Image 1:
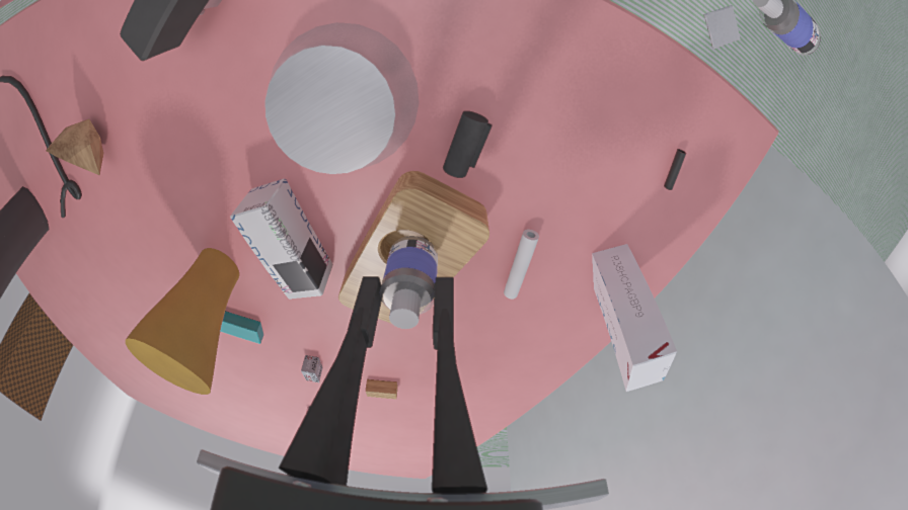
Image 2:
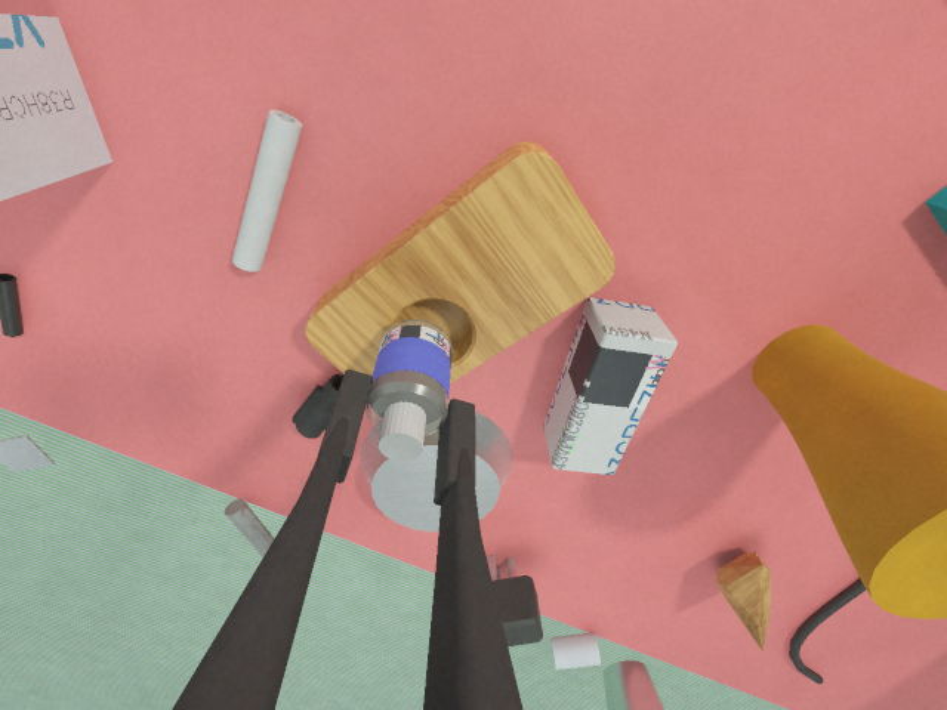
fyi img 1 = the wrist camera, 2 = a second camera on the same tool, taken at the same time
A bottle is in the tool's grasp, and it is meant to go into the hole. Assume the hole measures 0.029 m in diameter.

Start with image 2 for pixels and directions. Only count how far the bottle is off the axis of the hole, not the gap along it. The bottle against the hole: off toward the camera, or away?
away
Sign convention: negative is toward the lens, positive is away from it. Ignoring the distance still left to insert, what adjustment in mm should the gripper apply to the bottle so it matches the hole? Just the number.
-1.5
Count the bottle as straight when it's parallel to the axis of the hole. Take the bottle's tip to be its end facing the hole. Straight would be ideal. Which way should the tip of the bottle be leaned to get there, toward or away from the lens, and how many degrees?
Away from the lens, 7°
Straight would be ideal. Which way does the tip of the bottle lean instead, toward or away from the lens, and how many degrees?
Toward the lens, 7°
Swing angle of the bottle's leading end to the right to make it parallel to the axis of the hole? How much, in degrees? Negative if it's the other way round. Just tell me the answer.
-2
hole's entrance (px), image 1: [406, 252]
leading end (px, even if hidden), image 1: [414, 253]
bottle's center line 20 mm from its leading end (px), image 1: [410, 278]
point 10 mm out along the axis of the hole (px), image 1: [404, 265]
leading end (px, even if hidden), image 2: [417, 344]
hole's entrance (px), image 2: [433, 336]
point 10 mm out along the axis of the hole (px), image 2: [432, 351]
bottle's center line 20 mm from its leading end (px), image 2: [411, 383]
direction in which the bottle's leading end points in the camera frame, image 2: [0.01, -0.65, 0.76]
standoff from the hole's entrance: 4.3 mm
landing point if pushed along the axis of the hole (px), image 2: [418, 338]
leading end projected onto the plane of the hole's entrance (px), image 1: [414, 248]
